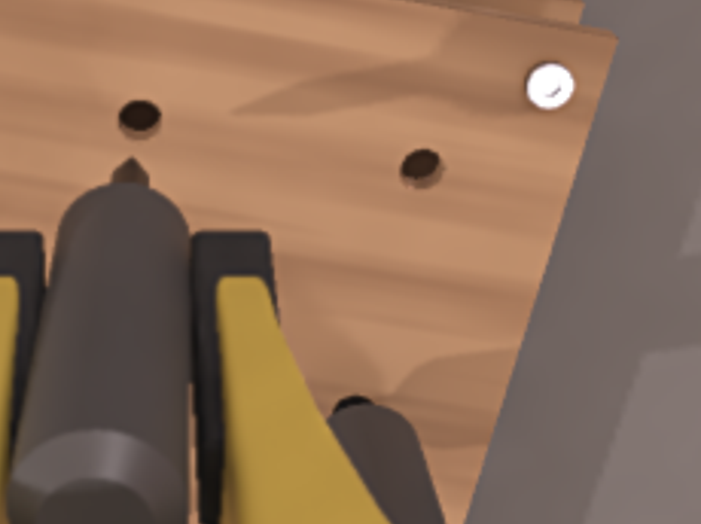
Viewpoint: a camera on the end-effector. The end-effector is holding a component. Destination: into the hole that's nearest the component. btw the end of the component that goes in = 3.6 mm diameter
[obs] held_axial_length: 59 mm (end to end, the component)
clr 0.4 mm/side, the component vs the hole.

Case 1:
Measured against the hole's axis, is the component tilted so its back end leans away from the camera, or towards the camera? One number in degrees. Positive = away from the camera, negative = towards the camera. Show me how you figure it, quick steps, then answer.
If it were straight, the component would be seen about 23° from end-on
It's seen about 22° from end-on
Its back end leans 23 - 22 = 1° towards the camera, so its tip points away from the camera
Answer: -1
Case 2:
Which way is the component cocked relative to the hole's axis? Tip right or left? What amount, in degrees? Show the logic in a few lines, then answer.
Tip at (132, 158)
50 mm back along its center line: (103, 451)
If it were straight, that would be at (141, 457)
The difference has a component of 37.6 px left
At about 15.37 px/mm, that's 37.6 / 15.37 = 2.4 mm
Its back end leans asin(2.4 / 50) = 3° that way, so its tip points right
Answer: 3° right
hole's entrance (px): (140, 121)
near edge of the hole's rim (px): (139, 100)
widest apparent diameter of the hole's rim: 44 px
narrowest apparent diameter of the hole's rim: 41 px
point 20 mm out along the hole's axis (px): (144, 206)
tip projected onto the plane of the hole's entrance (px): (131, 130)
